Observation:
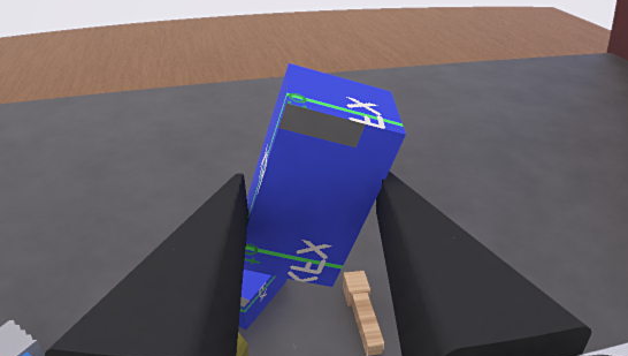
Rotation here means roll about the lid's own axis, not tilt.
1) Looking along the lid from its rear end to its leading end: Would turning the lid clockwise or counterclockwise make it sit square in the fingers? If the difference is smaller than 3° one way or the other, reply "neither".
Counterclockwise
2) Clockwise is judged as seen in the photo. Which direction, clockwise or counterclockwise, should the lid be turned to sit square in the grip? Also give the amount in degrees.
Counterclockwise, 19°
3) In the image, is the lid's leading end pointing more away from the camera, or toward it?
Away
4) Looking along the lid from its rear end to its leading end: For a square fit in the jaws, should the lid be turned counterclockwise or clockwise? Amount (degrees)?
Counterclockwise, 19°
